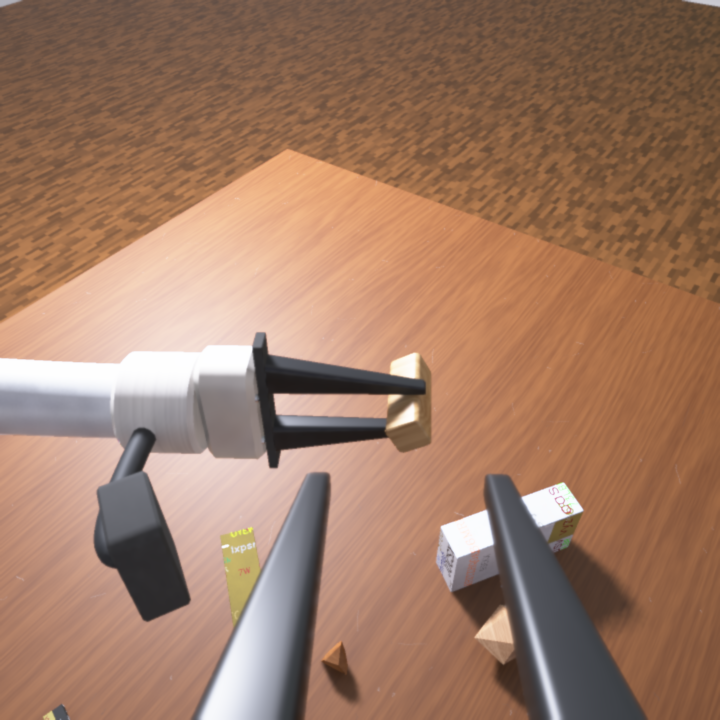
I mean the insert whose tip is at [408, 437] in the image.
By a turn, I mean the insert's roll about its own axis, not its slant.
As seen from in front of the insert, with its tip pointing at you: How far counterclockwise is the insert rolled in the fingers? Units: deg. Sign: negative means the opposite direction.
29
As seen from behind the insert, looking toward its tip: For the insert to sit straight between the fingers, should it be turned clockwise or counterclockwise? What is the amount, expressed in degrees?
counterclockwise, 29°
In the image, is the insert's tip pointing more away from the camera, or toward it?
toward
